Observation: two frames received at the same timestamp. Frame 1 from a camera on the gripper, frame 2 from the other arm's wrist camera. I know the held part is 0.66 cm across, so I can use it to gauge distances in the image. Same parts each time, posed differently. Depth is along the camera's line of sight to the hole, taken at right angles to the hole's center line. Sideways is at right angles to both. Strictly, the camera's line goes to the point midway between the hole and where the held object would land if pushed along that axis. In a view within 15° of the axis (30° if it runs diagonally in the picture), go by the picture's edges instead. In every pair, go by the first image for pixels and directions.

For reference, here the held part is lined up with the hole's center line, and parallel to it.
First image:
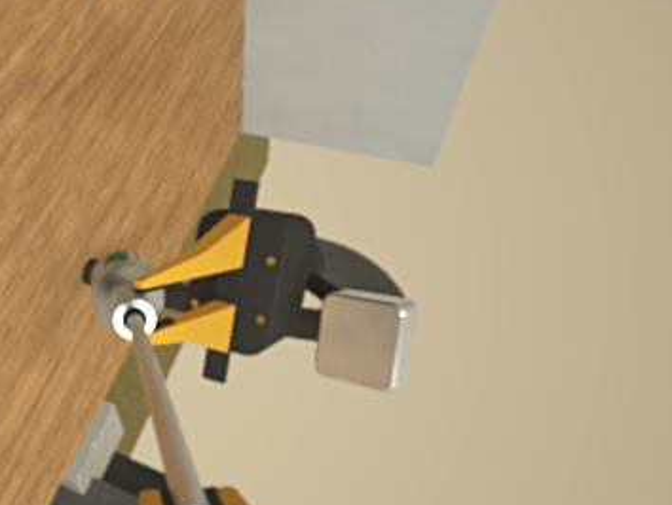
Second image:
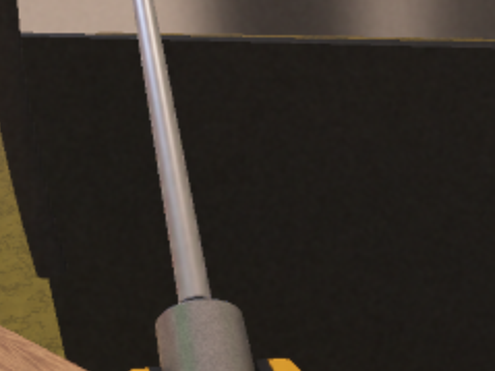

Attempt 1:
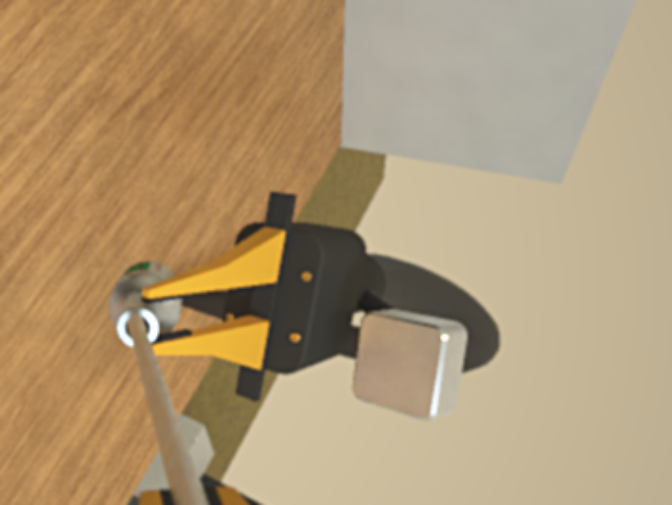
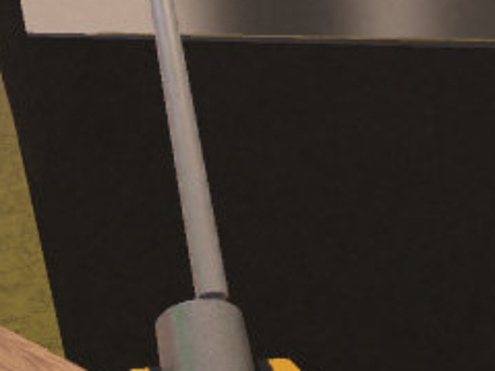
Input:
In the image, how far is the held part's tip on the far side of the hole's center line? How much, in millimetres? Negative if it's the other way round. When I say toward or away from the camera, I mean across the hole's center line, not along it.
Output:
-3.5

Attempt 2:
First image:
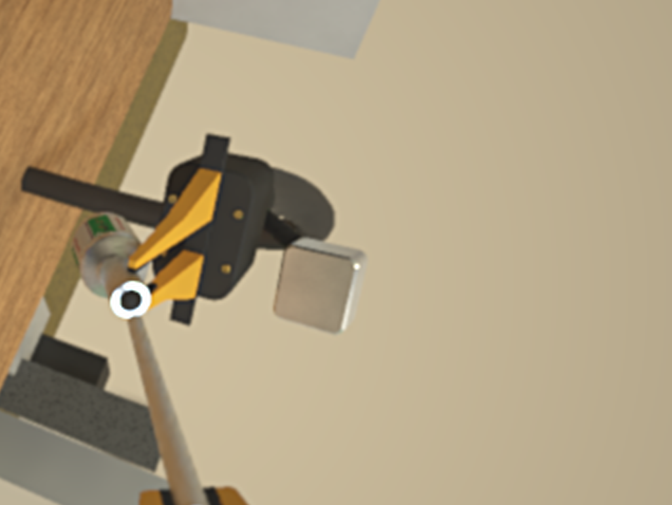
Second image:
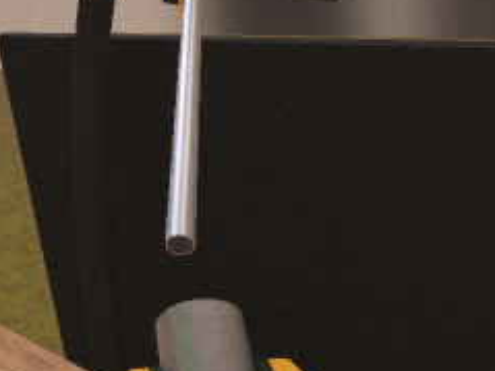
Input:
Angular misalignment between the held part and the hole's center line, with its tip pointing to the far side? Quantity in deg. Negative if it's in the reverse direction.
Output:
14
